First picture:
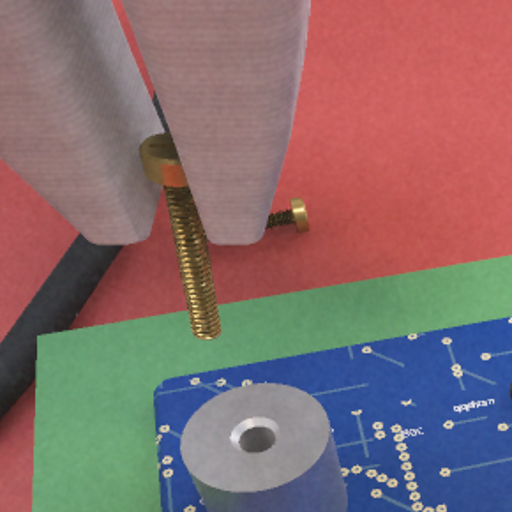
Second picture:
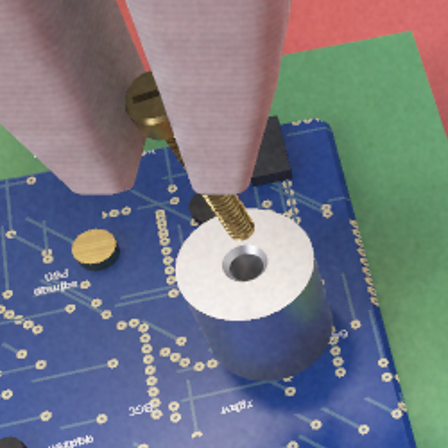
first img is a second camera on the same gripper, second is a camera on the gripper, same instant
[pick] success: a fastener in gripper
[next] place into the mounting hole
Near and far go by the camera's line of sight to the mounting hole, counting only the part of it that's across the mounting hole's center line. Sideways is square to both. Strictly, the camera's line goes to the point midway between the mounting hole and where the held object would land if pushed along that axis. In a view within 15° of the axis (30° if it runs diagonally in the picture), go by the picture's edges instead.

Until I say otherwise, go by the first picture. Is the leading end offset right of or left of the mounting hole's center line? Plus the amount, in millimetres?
left, 1.0 mm

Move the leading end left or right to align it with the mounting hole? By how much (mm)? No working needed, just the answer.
right, 1.0 mm

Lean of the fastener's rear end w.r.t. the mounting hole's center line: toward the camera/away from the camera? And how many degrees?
away, 3 degrees

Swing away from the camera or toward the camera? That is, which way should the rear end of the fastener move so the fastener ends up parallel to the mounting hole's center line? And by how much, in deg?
toward, 3 degrees

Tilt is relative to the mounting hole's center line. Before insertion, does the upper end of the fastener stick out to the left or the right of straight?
right

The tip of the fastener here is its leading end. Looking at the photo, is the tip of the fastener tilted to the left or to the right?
To the left.

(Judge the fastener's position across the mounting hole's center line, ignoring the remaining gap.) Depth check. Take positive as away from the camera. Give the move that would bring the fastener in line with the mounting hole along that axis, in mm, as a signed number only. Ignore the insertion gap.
-5.3

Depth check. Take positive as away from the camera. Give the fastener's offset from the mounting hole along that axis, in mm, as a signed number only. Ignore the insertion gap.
+5.3
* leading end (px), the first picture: (207, 332)
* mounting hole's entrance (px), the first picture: (255, 435)
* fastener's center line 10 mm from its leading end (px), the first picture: (190, 240)
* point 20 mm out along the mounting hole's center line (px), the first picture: (199, 280)
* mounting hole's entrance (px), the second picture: (244, 263)
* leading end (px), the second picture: (242, 229)
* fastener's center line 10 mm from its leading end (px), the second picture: (199, 163)
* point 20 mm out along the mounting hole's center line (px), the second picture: (188, 122)
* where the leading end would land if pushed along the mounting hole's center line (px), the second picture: (267, 294)
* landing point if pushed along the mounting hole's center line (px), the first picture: (234, 406)
